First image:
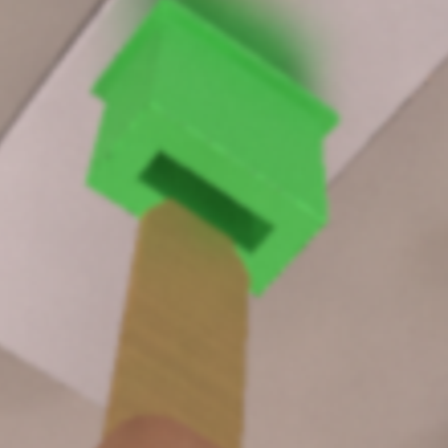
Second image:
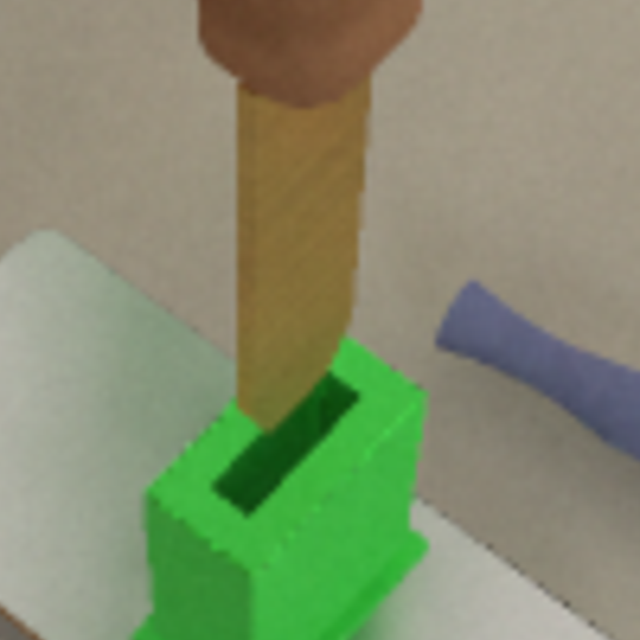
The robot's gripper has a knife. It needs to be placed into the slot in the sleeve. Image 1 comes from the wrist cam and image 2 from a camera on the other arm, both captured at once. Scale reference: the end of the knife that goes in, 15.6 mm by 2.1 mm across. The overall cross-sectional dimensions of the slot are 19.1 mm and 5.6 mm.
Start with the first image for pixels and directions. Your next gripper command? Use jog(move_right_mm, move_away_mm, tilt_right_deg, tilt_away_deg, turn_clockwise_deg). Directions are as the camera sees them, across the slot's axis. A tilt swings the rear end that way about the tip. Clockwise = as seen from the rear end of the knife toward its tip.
jog(0.9, 0.5, 0, 0, 0)

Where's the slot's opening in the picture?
(206, 202)

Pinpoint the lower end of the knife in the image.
(197, 221)

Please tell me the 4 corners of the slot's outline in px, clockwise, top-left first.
(159, 149), (276, 227), (251, 255), (135, 179)

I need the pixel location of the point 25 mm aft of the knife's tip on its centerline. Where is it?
(188, 308)

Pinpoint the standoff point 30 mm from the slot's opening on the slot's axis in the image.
(197, 303)

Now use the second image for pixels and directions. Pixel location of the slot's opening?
(286, 441)

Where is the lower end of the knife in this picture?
(294, 400)

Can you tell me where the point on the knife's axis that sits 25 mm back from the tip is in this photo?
(299, 273)

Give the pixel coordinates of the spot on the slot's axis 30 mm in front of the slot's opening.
(292, 294)

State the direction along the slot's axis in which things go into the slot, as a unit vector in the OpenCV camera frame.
[0.00, 0.44, 0.90]

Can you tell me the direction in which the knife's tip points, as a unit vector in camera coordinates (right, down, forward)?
[0.00, 0.44, 0.90]

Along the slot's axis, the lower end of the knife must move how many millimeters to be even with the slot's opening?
7.5 mm

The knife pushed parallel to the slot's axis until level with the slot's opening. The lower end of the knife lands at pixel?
(292, 434)

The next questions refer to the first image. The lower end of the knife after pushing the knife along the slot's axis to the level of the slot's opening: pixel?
(199, 198)
